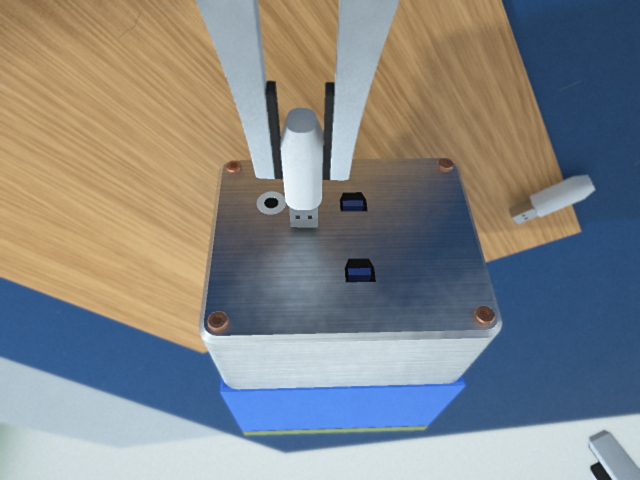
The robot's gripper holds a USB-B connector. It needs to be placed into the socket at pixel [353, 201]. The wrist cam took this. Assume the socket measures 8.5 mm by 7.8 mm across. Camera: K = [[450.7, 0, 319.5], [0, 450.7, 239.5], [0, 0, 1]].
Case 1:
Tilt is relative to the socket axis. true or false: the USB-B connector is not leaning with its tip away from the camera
false

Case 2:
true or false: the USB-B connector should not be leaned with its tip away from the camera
true

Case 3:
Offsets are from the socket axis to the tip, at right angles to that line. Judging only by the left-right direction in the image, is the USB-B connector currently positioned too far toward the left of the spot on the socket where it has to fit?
Yes

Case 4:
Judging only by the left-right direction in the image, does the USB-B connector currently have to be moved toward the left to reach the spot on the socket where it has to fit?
No

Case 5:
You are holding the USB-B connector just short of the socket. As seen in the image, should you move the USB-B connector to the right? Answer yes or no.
Yes

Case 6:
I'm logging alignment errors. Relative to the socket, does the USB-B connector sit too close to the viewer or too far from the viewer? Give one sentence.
It sits too close to the viewer.

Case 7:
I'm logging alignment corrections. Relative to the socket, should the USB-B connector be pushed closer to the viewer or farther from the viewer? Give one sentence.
It should be pushed farther from the viewer.

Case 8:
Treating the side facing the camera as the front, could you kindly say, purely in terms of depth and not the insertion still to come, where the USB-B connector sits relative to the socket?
In front of it
